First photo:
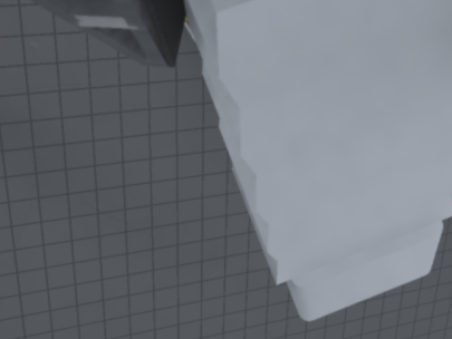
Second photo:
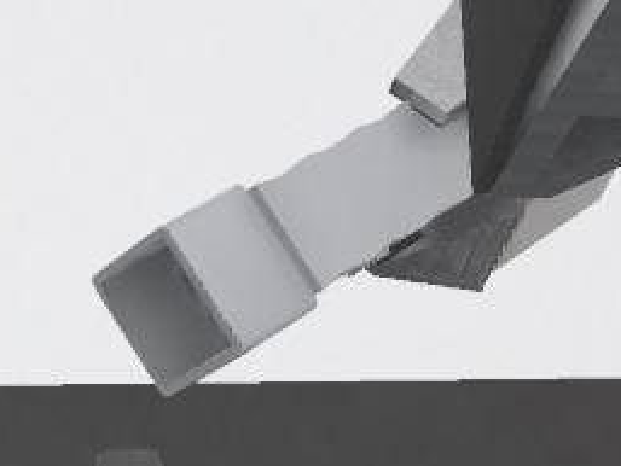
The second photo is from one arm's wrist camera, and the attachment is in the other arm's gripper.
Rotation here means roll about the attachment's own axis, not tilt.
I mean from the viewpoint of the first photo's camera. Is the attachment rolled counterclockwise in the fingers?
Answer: yes

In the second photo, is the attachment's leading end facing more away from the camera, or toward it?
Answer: toward
